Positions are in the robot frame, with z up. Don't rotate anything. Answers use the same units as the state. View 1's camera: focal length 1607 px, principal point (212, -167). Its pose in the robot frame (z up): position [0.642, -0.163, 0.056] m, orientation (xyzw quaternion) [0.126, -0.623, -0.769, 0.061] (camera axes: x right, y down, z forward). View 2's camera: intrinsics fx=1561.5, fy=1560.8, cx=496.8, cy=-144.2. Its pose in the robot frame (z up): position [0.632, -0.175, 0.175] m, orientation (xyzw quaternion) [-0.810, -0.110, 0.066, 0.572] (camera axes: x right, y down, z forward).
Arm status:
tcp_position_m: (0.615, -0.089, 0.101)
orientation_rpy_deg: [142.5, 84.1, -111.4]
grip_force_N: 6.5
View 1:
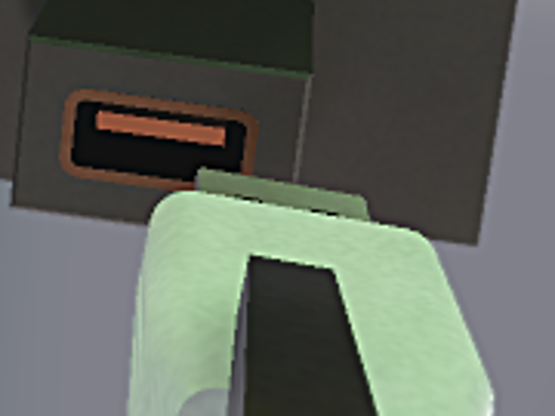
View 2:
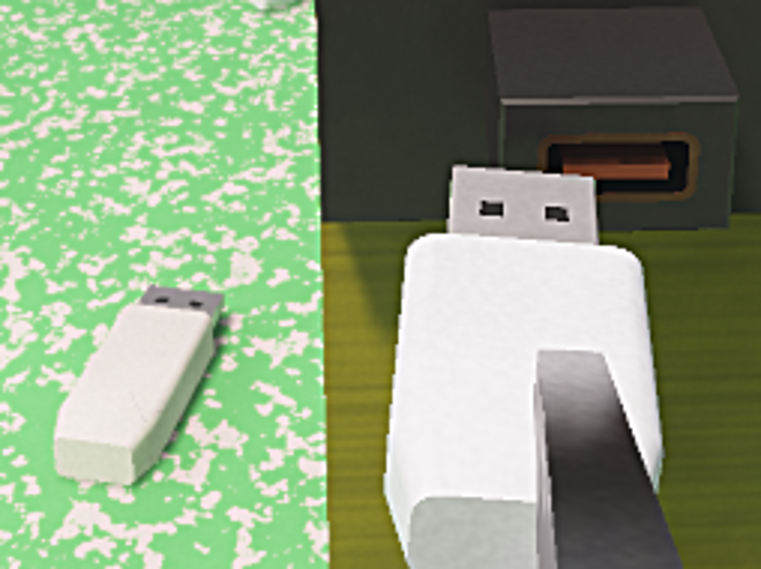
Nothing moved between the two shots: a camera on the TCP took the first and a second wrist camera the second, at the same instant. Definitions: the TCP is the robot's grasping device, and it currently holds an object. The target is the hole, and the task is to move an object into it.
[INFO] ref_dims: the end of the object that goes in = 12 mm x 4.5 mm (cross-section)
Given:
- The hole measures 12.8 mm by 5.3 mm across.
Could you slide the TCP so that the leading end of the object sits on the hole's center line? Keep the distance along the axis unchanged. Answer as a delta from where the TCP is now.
(0.009, 0.003, -0.001)
